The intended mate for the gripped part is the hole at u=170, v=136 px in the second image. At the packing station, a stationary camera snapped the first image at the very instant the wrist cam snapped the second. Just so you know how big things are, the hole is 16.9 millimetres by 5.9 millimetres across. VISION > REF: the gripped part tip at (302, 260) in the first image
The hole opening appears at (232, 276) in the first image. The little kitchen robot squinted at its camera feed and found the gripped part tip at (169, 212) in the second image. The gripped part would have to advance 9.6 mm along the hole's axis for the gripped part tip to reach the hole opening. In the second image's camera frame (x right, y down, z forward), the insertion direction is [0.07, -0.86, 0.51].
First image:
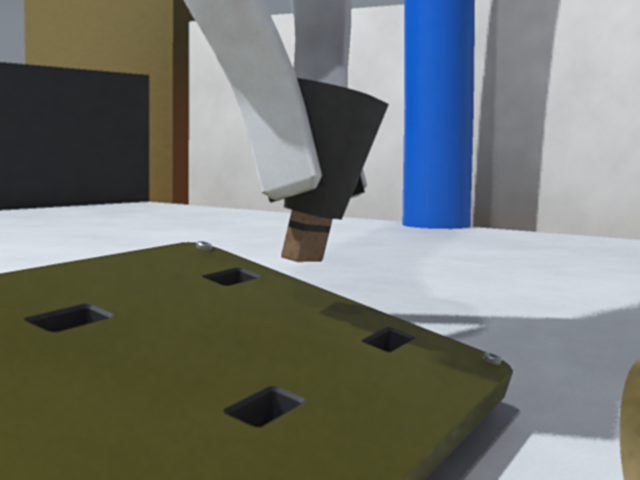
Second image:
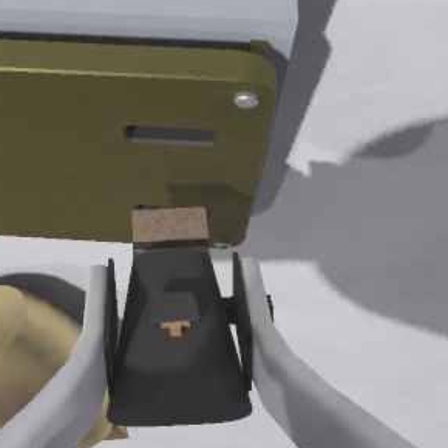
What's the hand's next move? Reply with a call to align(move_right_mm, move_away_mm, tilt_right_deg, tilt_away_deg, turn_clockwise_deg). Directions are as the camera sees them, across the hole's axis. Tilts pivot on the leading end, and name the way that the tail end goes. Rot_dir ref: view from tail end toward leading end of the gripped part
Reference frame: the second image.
align(-0.8, -15.7, -6, 5, 0)
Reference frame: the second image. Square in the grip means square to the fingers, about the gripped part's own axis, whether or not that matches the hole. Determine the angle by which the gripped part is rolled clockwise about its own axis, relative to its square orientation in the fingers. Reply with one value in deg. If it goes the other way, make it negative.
0.0
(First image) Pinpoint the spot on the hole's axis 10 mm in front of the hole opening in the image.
(243, 236)
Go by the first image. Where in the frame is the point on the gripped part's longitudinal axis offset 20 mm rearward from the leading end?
(322, 173)
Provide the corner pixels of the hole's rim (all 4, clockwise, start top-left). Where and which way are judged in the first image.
(203, 276), (239, 268), (260, 276), (225, 285)
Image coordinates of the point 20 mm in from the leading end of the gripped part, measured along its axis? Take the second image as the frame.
(174, 308)
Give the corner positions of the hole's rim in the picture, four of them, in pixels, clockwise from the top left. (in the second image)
(126, 126), (214, 131), (213, 145), (128, 140)
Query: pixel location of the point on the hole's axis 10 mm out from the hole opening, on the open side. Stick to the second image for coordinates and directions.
(167, 183)
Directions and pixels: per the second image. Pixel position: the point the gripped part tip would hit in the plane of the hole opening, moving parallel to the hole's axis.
(171, 169)
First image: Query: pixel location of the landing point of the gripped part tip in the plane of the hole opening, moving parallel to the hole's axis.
(291, 299)
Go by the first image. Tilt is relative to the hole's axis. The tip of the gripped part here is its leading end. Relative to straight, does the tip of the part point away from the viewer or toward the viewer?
toward
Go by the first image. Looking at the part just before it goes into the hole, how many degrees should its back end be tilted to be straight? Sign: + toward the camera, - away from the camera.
+7.8°
